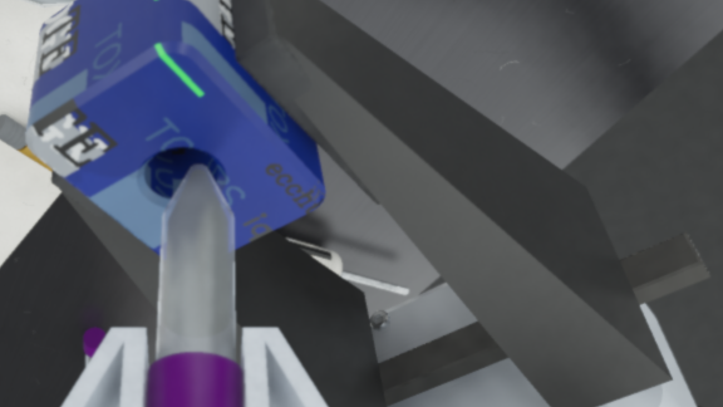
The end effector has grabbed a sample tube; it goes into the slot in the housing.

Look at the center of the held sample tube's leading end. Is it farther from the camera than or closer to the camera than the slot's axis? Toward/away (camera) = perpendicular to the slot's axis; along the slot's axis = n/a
Closer
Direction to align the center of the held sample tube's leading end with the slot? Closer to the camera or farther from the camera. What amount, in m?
Farther, 0.002 m
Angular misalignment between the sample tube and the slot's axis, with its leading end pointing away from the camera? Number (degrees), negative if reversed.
-4
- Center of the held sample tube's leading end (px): x=199, y=169
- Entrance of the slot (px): x=181, y=179
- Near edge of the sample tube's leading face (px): x=198, y=164
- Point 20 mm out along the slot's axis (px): x=185, y=291
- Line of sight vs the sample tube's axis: 49 deg
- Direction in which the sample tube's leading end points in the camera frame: [0.02, -0.80, 0.60]
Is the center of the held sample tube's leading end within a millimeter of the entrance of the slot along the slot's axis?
Yes
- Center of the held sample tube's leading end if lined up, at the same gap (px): x=181, y=180
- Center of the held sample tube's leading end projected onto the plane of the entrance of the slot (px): x=198, y=168
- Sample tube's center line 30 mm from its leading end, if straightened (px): x=208, y=348
